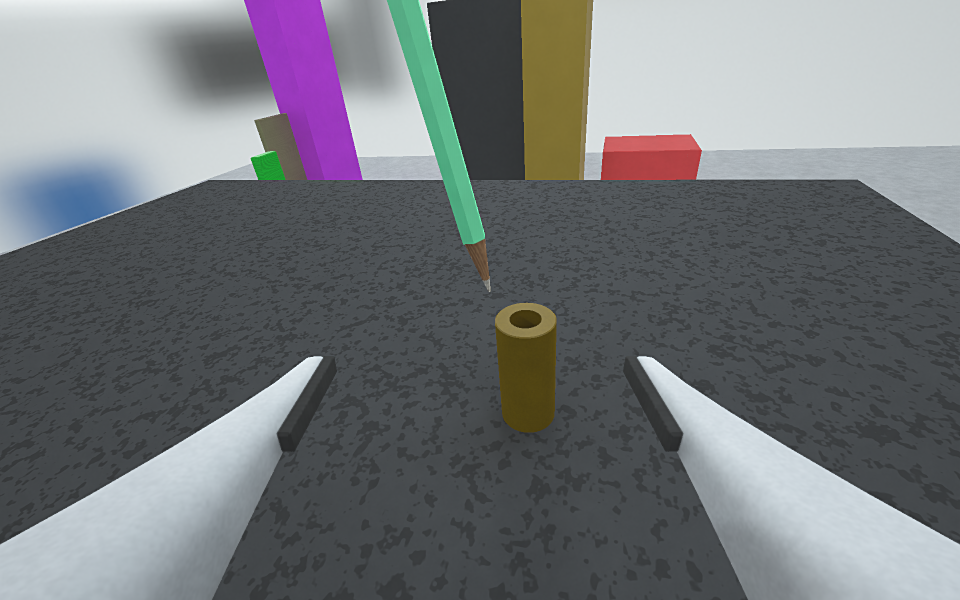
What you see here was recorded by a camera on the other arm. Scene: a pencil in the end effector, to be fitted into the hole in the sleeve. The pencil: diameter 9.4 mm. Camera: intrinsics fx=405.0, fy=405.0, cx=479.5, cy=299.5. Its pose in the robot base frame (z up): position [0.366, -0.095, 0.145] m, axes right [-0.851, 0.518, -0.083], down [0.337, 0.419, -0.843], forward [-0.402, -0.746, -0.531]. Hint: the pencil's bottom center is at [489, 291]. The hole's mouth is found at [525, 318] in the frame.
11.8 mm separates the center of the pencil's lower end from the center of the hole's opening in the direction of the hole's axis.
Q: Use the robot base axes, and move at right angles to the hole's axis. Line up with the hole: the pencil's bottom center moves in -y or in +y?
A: +y
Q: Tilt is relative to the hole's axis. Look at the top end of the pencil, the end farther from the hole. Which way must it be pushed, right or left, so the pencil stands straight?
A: Right
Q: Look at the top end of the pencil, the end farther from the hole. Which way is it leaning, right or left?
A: Left
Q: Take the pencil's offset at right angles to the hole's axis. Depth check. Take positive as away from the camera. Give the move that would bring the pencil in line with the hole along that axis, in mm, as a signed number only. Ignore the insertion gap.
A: -3
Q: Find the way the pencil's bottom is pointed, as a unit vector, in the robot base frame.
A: [-0.13, 0.14, -0.98]
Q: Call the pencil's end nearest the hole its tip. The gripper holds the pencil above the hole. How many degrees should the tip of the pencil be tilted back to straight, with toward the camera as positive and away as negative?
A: -2.8°
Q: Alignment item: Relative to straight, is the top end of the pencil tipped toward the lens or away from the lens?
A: The top end is tipped 2.8° away from the lens.
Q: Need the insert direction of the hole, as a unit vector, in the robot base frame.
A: [0.00, 0.00, -1.00]
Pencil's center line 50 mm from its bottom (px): [451, 162]
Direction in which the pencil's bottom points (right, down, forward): [0.26, 0.84, 0.47]
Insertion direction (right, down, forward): [0.08, 0.84, 0.53]
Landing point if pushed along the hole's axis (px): [491, 316]
